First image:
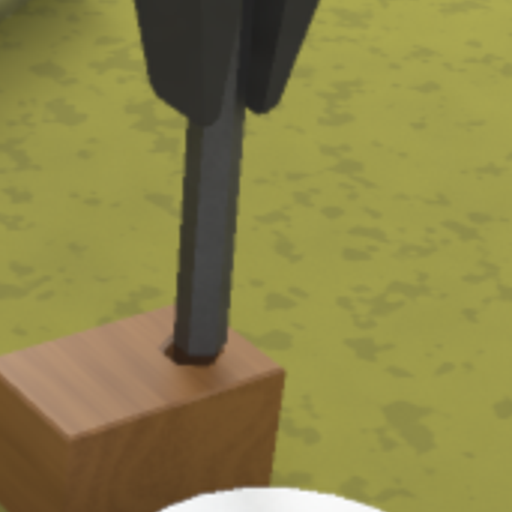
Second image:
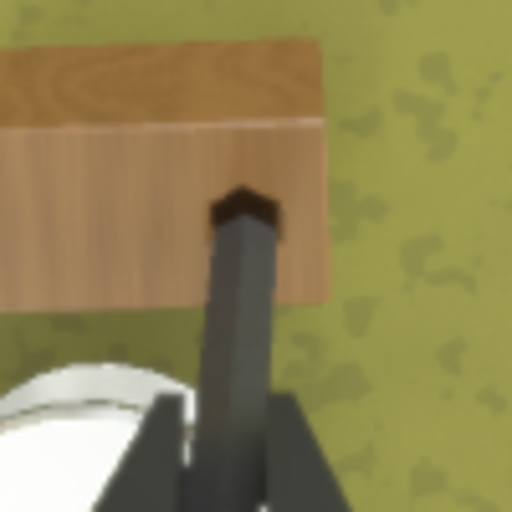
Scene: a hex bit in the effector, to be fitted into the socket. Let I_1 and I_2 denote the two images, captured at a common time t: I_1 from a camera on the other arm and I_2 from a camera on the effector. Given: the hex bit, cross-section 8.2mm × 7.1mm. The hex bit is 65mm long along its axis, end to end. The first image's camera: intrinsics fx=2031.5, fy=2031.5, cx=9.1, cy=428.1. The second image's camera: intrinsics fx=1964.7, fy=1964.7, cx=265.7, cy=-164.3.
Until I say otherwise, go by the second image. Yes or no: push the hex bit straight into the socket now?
No. Turn the hex bit 2 degrees counterclockwise, as seen from its tail end. Move the hex bit 1.6 mm toward the camera. Then slide it straight in.
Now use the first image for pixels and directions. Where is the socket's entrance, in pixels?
[191, 349]
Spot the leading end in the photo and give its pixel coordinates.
[199, 344]
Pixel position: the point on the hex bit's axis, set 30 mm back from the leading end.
[212, 167]
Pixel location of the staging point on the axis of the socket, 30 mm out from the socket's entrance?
[210, 174]
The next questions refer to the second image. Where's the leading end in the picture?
[245, 244]
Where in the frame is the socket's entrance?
[243, 224]
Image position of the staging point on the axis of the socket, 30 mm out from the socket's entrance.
[240, 375]
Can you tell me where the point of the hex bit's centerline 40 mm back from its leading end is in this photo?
[229, 454]
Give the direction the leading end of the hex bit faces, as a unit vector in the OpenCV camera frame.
[0.03, -0.30, 0.95]
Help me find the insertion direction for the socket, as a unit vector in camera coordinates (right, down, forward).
[0.00, -0.31, 0.95]
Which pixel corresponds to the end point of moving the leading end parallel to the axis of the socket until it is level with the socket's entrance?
[245, 237]
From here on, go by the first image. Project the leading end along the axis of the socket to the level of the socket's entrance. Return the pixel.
[198, 354]
